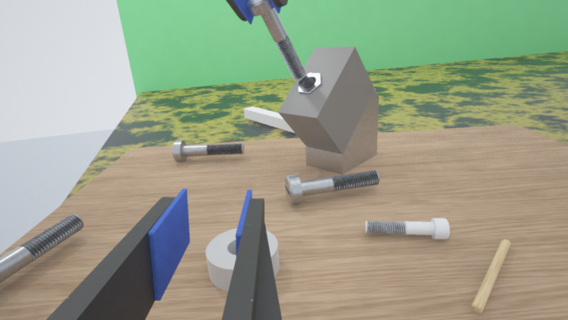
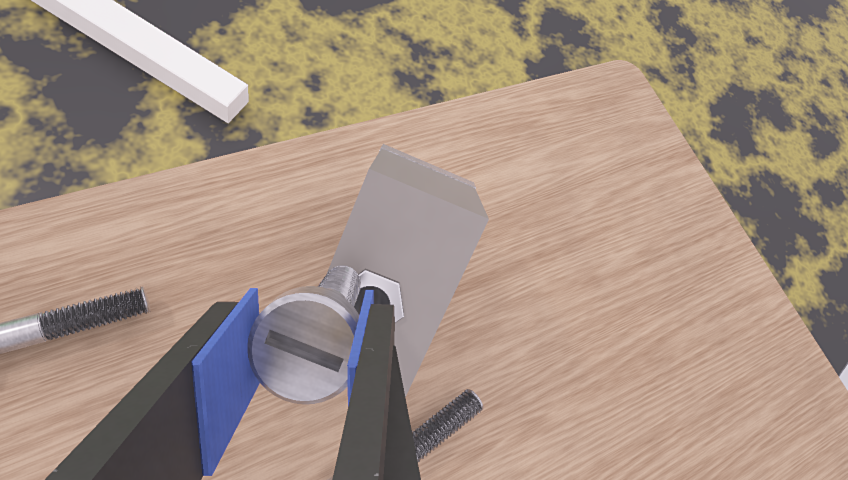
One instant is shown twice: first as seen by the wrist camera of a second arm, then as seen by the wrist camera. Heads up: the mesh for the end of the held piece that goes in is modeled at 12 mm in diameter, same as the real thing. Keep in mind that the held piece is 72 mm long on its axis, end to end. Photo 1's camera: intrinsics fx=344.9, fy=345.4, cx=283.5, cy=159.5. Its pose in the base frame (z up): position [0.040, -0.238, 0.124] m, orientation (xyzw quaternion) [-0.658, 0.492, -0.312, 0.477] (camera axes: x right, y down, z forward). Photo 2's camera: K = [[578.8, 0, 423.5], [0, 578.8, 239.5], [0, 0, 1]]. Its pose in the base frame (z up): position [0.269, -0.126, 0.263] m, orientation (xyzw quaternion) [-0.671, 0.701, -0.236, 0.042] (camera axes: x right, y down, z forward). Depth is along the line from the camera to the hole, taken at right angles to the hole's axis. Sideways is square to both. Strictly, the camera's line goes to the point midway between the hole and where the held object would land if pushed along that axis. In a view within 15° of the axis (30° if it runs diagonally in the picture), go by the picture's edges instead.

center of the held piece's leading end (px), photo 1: [299, 75]
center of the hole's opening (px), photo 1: [309, 82]
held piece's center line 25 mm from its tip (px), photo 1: [287, 51]
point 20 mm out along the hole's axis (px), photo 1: [298, 65]
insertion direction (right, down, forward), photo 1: [0.49, 0.50, 0.71]
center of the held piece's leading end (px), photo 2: [342, 283]
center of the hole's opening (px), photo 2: [370, 304]
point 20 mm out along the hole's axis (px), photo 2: [364, 330]
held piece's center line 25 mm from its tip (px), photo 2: [333, 300]
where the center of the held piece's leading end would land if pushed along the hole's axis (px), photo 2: [343, 280]
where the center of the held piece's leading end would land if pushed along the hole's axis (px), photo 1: [301, 77]
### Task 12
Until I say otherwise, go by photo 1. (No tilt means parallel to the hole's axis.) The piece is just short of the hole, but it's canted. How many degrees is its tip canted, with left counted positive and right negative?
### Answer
+6°
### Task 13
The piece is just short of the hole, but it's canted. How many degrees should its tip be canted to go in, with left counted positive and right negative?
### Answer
-6°
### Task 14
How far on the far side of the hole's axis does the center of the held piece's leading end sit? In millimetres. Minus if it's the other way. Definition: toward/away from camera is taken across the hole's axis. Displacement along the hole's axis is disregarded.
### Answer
11
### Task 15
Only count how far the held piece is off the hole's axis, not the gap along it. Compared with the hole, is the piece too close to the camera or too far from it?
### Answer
Too far
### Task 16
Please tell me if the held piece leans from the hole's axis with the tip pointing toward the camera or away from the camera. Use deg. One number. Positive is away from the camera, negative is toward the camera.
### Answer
-7
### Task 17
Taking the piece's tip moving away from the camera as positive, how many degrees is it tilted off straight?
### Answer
-7°
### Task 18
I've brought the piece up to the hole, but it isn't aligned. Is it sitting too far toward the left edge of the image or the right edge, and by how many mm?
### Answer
The left edge, 3 mm
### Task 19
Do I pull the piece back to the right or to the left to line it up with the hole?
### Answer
right
